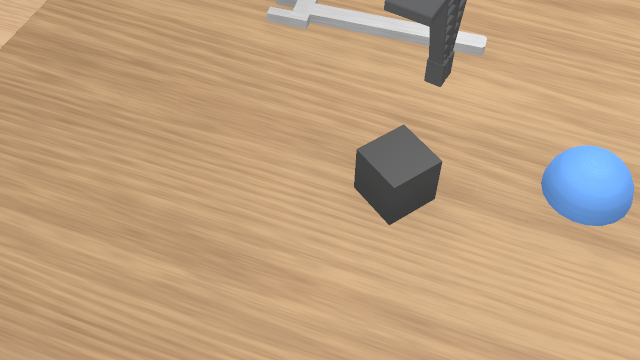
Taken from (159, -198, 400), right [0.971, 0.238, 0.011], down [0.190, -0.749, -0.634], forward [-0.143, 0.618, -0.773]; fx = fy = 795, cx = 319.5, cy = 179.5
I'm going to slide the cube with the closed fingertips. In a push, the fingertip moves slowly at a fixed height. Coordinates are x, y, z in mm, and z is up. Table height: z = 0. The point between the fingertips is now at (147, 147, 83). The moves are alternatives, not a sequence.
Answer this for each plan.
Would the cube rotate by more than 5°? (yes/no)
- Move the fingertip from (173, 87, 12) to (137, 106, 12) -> yes
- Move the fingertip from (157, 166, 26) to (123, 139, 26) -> yes
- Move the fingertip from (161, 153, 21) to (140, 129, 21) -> no
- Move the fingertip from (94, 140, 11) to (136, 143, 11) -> yes
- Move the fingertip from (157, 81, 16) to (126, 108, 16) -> yes
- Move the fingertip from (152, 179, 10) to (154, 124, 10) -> yes
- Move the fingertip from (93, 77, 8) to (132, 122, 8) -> no
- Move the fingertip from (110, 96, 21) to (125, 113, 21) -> no
